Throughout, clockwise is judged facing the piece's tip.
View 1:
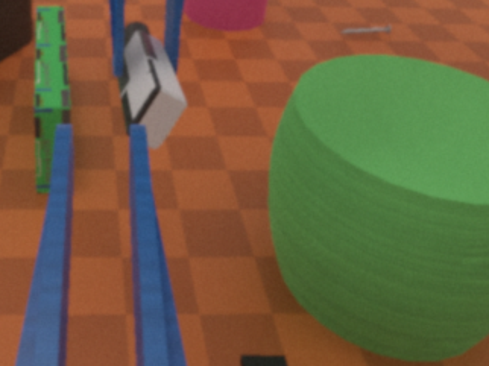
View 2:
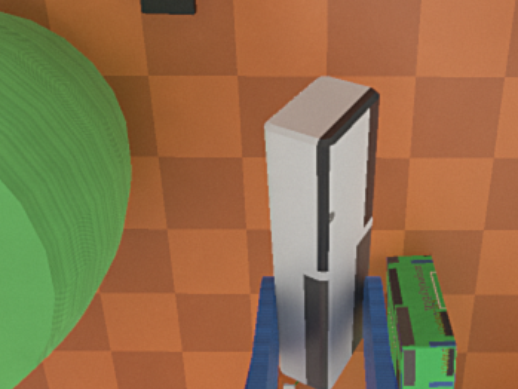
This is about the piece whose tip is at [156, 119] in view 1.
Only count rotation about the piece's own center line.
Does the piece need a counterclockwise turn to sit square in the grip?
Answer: Yes

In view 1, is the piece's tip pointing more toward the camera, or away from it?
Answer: Toward
